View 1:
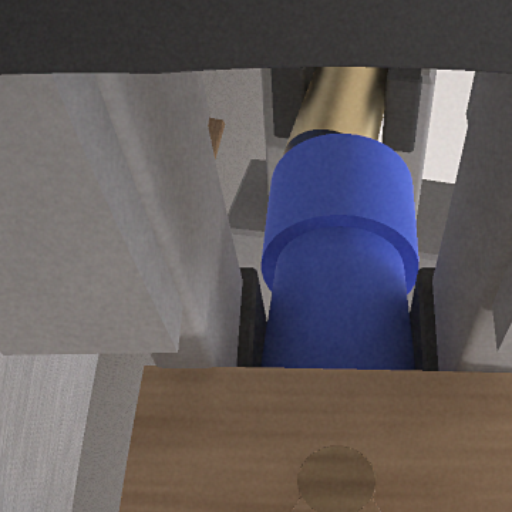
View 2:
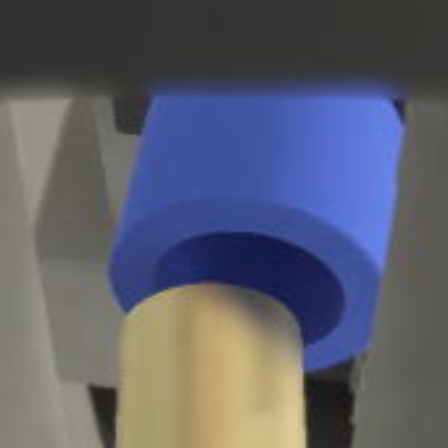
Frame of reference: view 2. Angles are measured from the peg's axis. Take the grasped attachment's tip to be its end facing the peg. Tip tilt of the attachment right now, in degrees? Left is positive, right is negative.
+9°
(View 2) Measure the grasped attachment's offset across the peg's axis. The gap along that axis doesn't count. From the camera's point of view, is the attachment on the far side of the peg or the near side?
The near side
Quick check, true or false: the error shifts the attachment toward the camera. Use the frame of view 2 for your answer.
True
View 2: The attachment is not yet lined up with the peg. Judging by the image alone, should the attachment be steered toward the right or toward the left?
Toward the left
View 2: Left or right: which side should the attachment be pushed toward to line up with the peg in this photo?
left
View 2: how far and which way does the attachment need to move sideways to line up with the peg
3.3 mm left
